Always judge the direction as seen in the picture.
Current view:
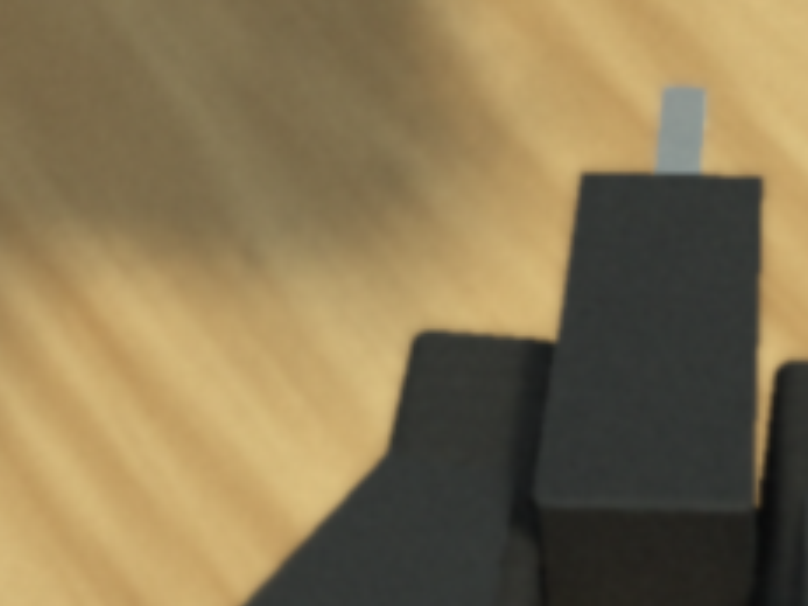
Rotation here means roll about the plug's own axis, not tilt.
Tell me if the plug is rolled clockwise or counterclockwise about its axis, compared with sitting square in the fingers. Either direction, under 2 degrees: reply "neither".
counterclockwise
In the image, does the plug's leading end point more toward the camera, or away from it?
away
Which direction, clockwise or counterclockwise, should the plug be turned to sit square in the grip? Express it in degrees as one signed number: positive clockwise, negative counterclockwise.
4
